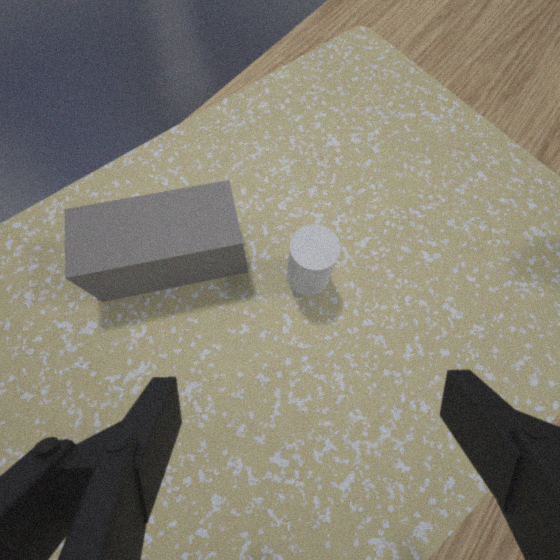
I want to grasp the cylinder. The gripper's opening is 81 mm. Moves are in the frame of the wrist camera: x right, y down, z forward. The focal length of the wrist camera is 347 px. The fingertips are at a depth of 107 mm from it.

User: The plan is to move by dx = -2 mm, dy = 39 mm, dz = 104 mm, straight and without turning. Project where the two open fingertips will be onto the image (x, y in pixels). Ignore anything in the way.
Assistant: [226, 406] and [360, 402]

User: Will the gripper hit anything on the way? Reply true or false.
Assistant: false

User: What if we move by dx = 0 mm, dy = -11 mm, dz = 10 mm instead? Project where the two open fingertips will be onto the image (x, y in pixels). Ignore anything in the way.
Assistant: [188, 357] and [428, 351]

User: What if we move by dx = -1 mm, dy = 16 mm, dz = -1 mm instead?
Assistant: [174, 456] and [441, 448]

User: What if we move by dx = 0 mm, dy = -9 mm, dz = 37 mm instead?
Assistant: [205, 346] and [401, 342]

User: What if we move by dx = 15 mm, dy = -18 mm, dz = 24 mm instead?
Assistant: [236, 331] and [451, 326]

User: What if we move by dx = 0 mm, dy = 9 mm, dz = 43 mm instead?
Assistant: [208, 385] and [396, 380]

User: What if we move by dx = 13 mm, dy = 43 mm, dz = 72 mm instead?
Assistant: [246, 435] and [403, 431]

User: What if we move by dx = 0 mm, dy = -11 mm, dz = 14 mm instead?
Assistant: [191, 355] and [424, 349]
